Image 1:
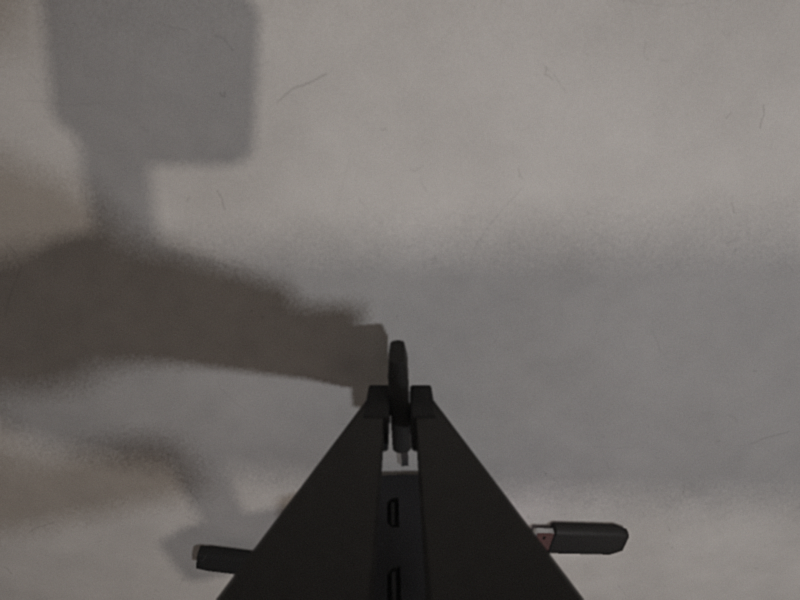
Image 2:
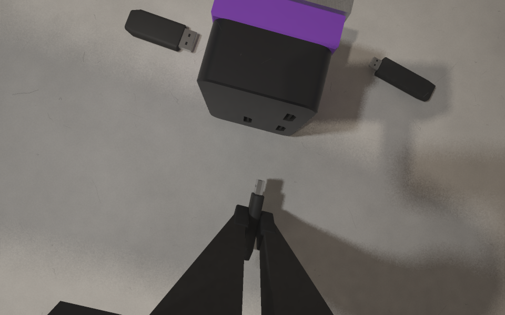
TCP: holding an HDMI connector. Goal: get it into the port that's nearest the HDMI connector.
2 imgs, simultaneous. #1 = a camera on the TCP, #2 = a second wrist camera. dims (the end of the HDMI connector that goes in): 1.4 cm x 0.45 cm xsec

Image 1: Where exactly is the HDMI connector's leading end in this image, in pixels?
(402, 453)
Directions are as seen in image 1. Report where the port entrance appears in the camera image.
(392, 512)
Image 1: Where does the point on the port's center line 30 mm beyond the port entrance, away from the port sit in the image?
(392, 462)
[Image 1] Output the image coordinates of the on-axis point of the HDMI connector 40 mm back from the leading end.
(398, 369)
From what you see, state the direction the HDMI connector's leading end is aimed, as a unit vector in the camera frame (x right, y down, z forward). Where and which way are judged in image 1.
[0.04, 0.89, 0.46]
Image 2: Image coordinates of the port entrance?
(280, 128)
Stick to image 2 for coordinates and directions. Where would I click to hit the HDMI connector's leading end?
(260, 180)
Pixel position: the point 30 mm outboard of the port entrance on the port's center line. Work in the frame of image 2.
(269, 174)
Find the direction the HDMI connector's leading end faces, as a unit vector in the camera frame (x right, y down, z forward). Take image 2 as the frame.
[0.21, -0.98, 0.05]
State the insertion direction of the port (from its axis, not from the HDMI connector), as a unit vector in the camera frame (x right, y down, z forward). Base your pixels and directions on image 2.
[0.25, -0.96, 0.09]
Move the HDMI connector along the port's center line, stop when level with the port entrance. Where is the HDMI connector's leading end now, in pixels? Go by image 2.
(274, 127)
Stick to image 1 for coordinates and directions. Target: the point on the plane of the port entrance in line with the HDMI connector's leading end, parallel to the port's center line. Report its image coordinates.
(402, 510)
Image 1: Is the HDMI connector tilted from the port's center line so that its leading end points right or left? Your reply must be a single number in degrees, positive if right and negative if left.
2.5
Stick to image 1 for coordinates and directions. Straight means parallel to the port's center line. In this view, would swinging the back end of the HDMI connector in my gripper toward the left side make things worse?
Yes
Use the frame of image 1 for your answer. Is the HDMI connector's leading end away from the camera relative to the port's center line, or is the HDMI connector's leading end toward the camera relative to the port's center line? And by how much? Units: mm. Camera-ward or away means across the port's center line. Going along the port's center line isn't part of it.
Away, 0.7 mm
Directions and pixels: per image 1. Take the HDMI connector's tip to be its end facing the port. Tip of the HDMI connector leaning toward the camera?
Yes
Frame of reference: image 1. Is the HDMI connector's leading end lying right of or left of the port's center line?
Right
